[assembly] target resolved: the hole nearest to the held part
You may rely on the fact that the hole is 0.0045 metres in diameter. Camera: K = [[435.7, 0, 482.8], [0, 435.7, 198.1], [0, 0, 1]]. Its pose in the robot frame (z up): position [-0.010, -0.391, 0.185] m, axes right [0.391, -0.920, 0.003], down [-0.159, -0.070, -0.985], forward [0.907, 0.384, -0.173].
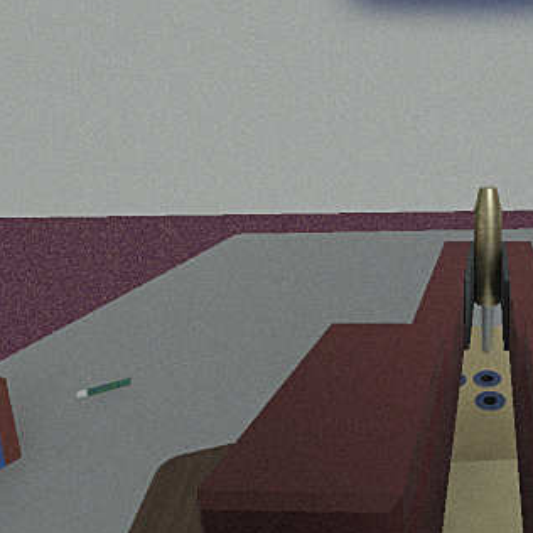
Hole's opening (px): (487, 378)
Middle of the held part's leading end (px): (487, 351)
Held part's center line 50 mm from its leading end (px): (488, 207)
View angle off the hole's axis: 57.6°
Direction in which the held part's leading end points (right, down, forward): [0.00, 0.99, 0.16]
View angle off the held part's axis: 61.3°
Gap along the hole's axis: 10.6 mm
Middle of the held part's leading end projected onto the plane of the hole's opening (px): (487, 379)
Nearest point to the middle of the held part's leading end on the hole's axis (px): (487, 350)
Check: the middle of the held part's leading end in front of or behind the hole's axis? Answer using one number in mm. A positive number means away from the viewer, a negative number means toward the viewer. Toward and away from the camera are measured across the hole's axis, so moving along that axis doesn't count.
-0.7
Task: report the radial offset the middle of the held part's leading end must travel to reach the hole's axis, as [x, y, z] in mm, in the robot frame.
[0.6, 0.3, 0.0]
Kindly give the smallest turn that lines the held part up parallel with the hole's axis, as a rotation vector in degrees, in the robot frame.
[0, -1, 0]
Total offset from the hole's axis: 0.7 mm
